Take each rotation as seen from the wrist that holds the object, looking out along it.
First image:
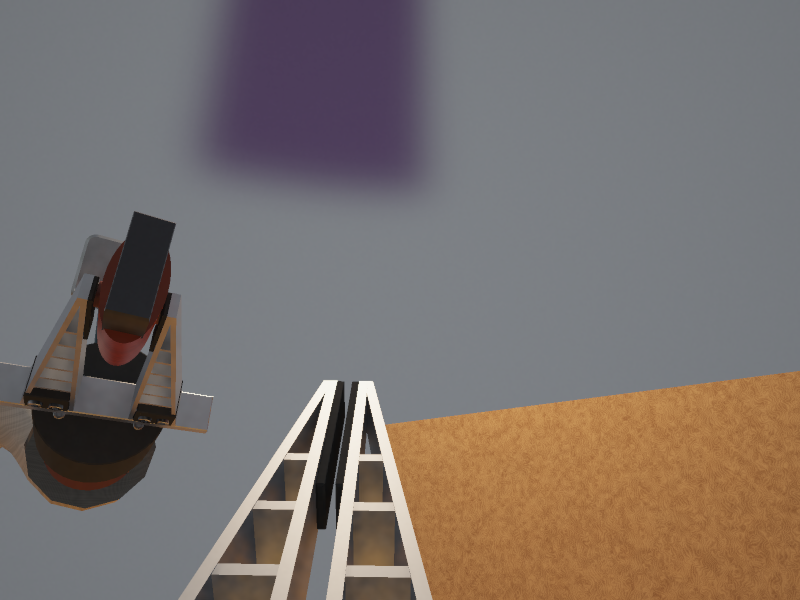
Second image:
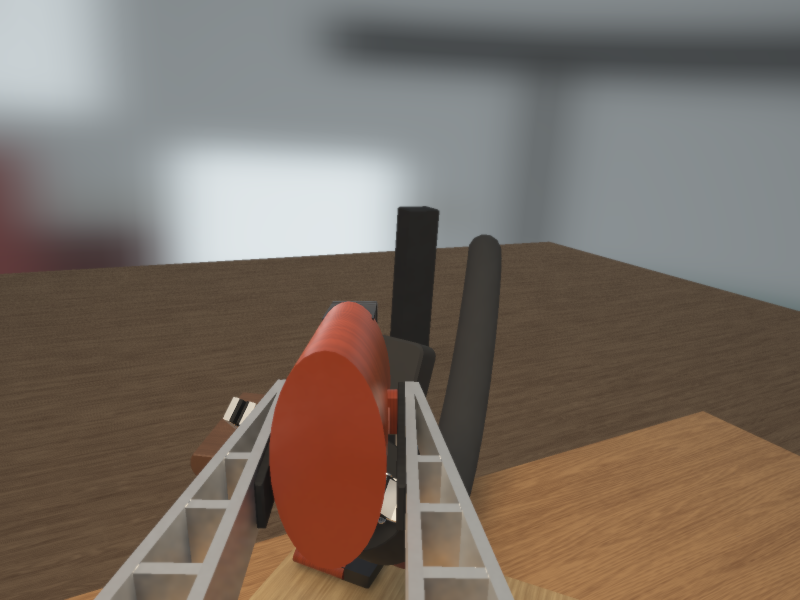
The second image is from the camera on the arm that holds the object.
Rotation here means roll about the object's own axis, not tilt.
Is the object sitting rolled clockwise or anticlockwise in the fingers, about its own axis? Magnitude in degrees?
Anticlockwise, 2 deg
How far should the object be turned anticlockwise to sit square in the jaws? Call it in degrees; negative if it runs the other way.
-2
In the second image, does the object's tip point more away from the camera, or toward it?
Away
